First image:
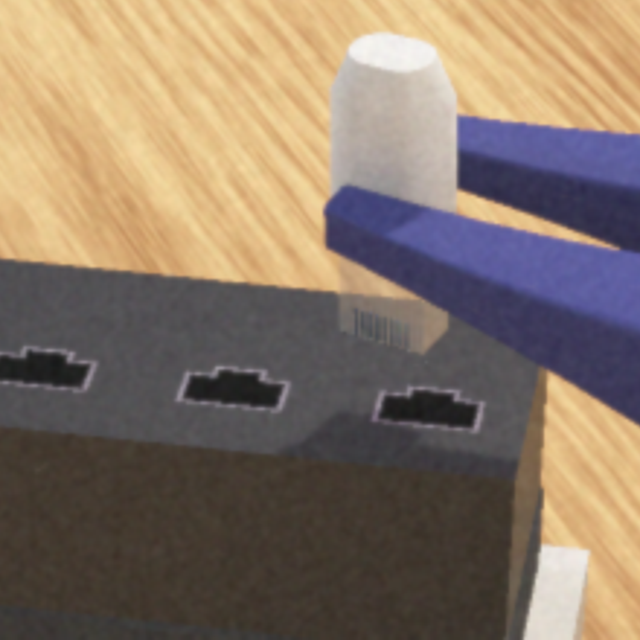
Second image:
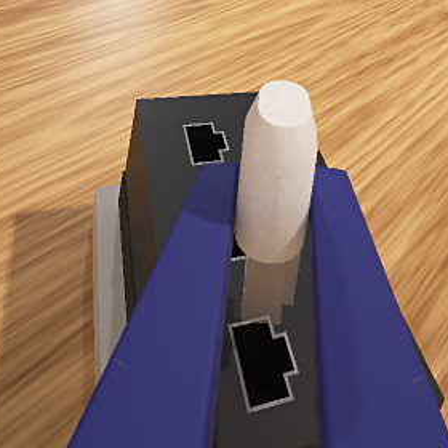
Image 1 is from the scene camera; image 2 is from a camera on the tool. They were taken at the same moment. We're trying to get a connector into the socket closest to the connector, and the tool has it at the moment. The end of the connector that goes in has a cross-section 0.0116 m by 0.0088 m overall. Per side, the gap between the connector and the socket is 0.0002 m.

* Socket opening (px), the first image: (428, 411)
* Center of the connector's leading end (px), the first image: (394, 331)
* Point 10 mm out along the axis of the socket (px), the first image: (432, 339)
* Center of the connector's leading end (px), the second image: (261, 288)
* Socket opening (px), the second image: (259, 360)
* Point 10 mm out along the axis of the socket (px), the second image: (270, 319)
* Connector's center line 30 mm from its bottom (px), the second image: (278, 148)
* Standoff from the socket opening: 11 mm
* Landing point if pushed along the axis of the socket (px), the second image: (250, 330)
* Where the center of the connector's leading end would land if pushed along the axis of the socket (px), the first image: (389, 408)

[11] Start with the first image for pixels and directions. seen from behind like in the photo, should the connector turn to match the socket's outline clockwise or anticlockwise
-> anticlockwise

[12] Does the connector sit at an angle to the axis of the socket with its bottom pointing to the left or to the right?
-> Right

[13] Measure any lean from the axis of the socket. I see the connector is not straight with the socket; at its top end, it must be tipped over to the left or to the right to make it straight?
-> It must be tipped to the right.

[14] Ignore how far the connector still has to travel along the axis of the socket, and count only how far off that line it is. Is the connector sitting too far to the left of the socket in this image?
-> Yes

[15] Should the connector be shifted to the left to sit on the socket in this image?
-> No

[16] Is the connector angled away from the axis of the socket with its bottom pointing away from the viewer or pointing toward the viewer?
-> Away

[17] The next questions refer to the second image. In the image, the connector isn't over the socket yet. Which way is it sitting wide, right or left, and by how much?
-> Left, 3 mm

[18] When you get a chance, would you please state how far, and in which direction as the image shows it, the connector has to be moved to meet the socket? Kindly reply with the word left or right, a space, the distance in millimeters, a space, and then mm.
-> right 3 mm

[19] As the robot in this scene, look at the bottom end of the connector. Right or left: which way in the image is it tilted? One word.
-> right

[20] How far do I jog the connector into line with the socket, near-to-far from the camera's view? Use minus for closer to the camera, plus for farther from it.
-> -4 mm

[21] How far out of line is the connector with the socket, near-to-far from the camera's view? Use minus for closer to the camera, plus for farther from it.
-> +4 mm
